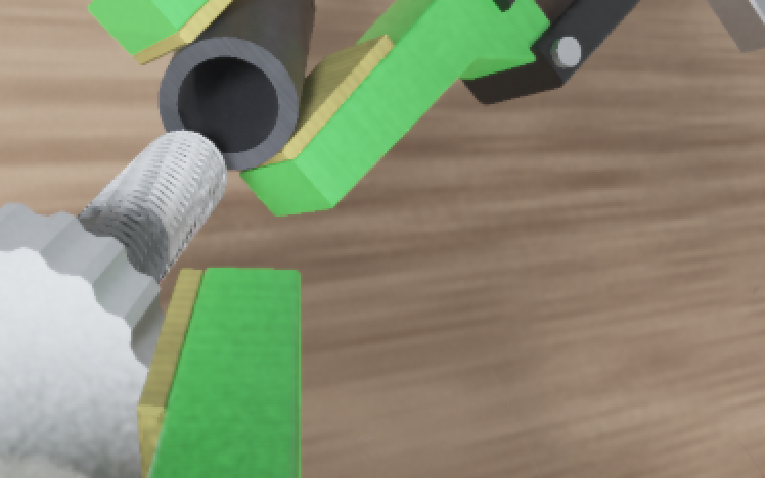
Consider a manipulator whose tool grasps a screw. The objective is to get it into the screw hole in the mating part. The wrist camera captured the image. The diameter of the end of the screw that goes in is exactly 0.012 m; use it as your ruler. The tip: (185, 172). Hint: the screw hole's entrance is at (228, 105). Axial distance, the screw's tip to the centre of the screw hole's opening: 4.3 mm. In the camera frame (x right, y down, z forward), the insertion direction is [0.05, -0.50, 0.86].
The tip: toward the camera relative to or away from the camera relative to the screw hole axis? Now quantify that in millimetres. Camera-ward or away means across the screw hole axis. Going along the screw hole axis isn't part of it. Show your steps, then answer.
Tip at (185, 172), screw hole at (228, 105)
Gap along the axis ≈ 4.3 mm
Pushed straight in, it lands at (189, 160)
Its miss has a component of 63.8 px away from the camera
Scale that way ≈ 6.89 px/mm
Offset = 63.8 / 6.89 = 9.3 mm
=> Away, 9.3 mm
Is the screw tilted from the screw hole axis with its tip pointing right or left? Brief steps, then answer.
Tip at (185, 172)
50 mm back along its center line: (57, 322)
If it were straight, that would be at (114, 370)
The difference has a component of 69.4 px left
At about 10.29 px/mm, that's 69.4 / 10.29 = 6.7 mm
Its rear end leans asin(6.7 / 50) = 8° that way, so its tip points right
=> Right
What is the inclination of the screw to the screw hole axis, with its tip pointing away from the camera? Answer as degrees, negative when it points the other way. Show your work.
Tip at (185, 172)
50 mm back along its center line: (57, 322)
If it were straight, that would be at (114, 370)
The difference has a component of 25.1 px toward the camera
At about 8.48 px/mm, that's 25.1 / 8.48 = 3.0 mm
Its rear end leans asin(3.0 / 50) = 3° that way, so its tip points away from the camera
=> 3
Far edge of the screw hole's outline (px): (212, 150)
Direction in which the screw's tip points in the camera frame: [0.16, -0.41, 0.90]
